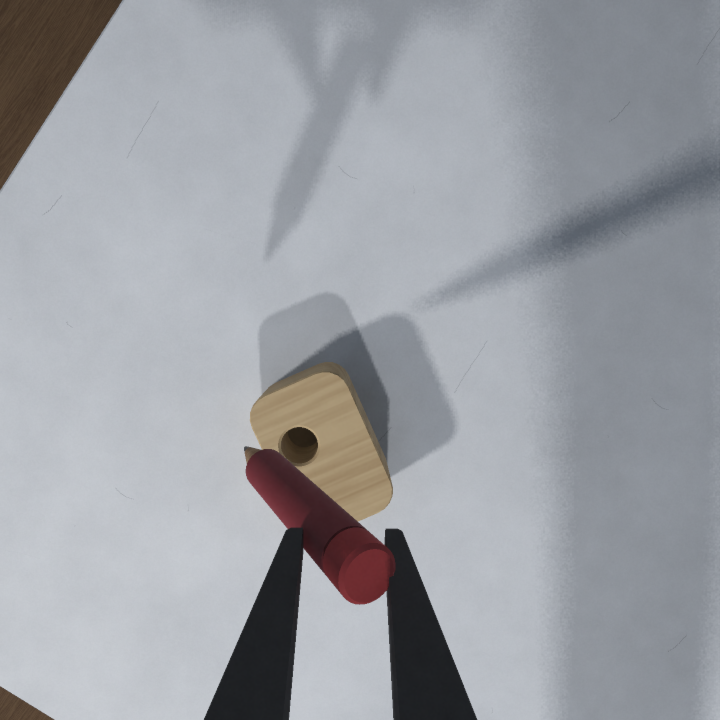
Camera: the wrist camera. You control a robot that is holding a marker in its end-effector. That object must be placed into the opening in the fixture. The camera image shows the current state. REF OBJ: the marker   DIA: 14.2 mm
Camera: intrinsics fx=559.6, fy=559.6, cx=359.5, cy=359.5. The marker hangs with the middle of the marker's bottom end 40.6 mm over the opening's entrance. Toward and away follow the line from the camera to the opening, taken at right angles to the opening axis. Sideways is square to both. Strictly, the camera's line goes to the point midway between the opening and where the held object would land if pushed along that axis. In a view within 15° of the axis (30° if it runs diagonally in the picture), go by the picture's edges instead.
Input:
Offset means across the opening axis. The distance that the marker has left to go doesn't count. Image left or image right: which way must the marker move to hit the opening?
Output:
Image right
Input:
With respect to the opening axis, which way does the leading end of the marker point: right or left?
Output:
Left
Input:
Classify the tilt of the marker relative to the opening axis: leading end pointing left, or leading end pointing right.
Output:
Left
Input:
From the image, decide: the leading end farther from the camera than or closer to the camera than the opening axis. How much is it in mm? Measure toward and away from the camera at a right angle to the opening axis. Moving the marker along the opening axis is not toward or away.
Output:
1.2 mm closer
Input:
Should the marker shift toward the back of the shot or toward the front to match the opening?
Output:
Toward the back
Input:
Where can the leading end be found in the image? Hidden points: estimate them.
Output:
(245, 447)
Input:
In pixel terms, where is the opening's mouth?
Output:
(299, 445)
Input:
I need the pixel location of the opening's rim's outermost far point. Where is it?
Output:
(291, 462)
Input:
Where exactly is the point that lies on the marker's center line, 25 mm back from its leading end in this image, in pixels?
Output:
(263, 466)
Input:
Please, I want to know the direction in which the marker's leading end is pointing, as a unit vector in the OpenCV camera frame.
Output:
[-0.44, -0.12, 0.89]
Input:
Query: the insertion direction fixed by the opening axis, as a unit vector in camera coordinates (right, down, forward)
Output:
[-0.02, -0.11, 0.99]
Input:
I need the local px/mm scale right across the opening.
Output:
2.2
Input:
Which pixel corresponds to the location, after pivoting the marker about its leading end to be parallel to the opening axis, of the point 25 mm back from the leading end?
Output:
(232, 466)
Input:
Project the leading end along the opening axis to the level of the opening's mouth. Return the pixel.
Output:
(261, 424)
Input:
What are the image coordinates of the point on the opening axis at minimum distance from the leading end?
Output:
(290, 472)
